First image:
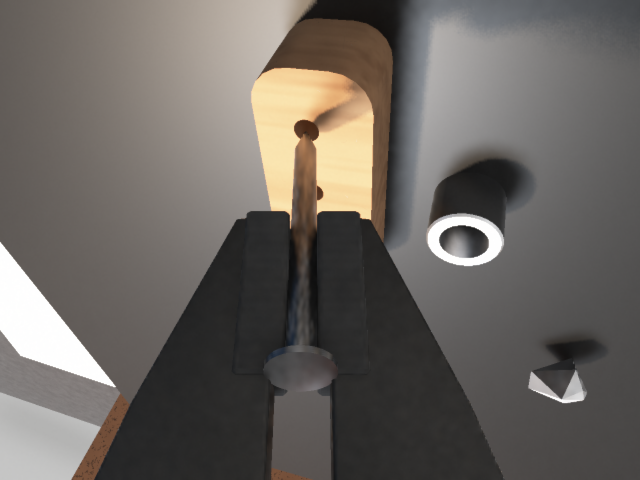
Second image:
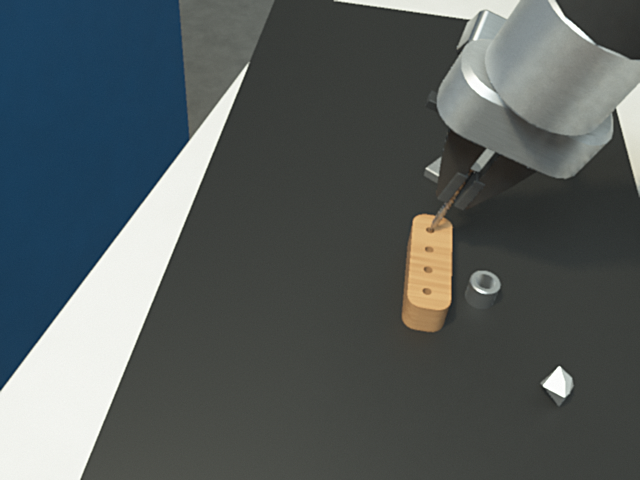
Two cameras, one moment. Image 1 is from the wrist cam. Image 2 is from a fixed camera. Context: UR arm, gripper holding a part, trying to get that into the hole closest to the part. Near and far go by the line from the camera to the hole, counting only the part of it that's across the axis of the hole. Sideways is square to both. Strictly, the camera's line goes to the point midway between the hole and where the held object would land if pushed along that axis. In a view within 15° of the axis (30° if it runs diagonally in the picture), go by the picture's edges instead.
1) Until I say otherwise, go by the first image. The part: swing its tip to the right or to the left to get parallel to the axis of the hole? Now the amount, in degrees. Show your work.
Tip at [306, 132]
50 mm back along its center line: [301, 320]
If it were straight, that would be at [212, 324]
The difference has a component of 75.8 px to the right
At about 6.63 px/mm, that's 75.8 / 6.63 = 11.4 mm
Its tail end leans asin(11.4 / 50) = 13° that way, so its tip points to the left
Answer: right, 13°
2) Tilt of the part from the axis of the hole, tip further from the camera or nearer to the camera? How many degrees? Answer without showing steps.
further, 11°
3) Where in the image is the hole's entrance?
[306, 130]
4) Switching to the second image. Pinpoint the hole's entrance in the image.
[430, 230]
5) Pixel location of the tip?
[430, 230]
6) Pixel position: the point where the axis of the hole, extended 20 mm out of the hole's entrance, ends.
[435, 208]
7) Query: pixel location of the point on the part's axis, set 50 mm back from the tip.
[467, 175]
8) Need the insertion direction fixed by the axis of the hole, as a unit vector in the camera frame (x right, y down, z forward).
[-0.08, 0.69, 0.72]
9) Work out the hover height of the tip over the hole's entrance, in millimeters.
0.2 mm
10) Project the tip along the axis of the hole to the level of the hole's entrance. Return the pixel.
[430, 230]
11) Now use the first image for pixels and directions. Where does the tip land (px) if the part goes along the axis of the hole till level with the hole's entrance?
[306, 132]
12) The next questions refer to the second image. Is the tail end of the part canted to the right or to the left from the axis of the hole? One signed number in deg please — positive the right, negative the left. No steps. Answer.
+16
